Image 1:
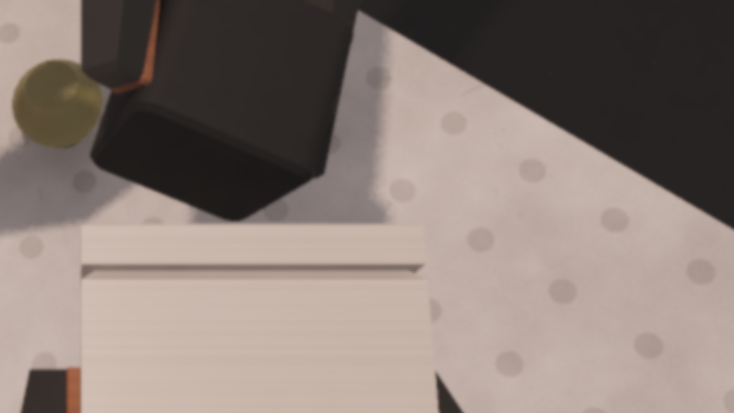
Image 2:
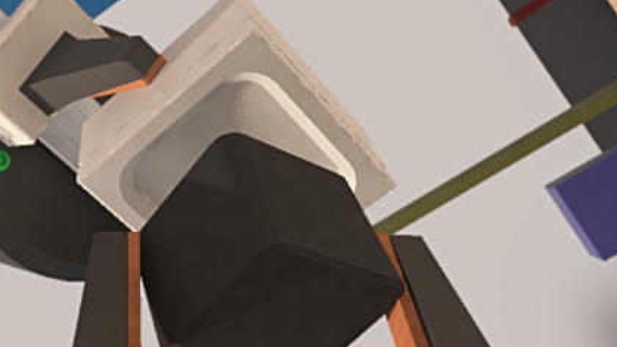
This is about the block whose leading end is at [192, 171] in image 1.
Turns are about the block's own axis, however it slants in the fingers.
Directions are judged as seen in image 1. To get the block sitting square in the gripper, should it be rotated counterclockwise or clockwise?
clockwise
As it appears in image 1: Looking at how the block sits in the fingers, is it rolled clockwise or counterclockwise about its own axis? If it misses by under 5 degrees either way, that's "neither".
counterclockwise
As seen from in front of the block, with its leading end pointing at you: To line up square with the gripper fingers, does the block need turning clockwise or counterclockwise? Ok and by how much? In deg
32 degrees clockwise
